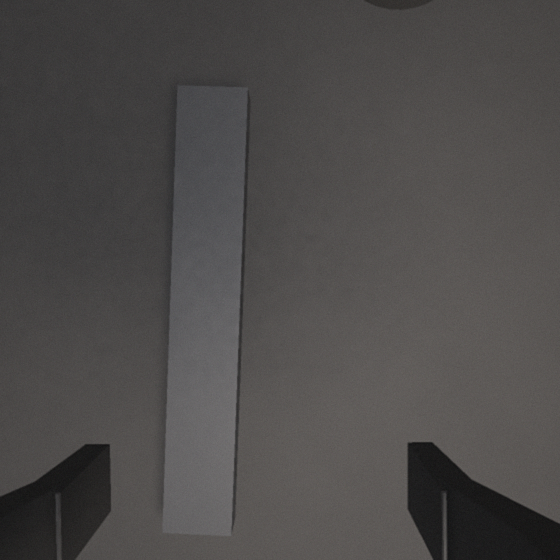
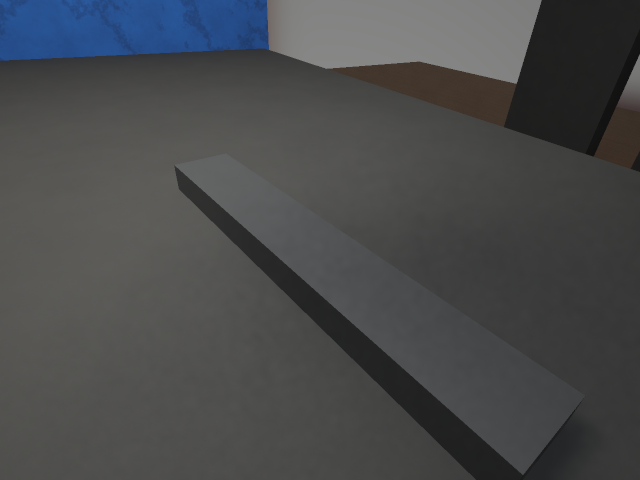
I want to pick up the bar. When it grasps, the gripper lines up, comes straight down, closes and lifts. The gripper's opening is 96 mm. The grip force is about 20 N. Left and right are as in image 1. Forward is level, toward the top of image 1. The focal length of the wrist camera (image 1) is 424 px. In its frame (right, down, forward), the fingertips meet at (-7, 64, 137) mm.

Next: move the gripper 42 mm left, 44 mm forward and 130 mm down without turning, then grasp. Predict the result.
It's held firmly, and lifts cleanly.
